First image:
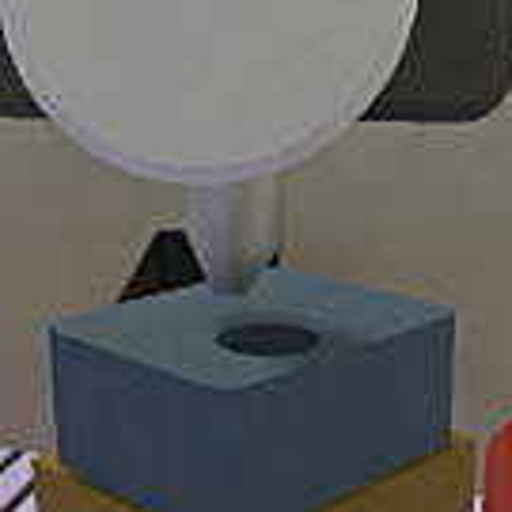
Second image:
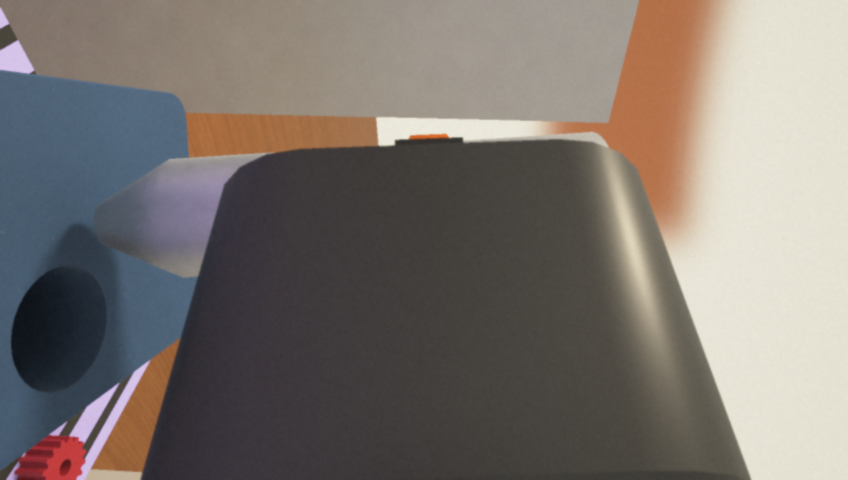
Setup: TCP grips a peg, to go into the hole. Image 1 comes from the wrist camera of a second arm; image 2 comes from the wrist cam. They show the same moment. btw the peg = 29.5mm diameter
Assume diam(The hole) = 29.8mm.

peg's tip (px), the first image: [229, 294]
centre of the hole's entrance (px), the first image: [267, 339]
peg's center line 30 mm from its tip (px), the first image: [238, 192]
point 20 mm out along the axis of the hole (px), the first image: [267, 269]
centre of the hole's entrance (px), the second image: [64, 327]
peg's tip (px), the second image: [104, 224]
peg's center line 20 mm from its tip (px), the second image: [190, 217]
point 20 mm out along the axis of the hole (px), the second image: [145, 331]
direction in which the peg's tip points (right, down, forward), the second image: [-0.99, 0.09, -0.13]
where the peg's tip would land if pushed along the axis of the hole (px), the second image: [78, 223]
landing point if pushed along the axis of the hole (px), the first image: [230, 316]
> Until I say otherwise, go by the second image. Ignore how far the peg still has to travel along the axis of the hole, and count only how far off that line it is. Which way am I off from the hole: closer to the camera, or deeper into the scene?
Deeper into the scene.
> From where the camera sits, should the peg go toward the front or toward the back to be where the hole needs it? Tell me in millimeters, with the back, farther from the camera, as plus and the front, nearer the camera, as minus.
-0.9 mm
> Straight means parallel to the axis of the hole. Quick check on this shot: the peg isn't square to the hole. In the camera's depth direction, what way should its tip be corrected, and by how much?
Away from the camera, 9°
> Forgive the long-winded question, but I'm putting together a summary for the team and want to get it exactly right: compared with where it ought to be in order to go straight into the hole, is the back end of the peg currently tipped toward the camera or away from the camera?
Away
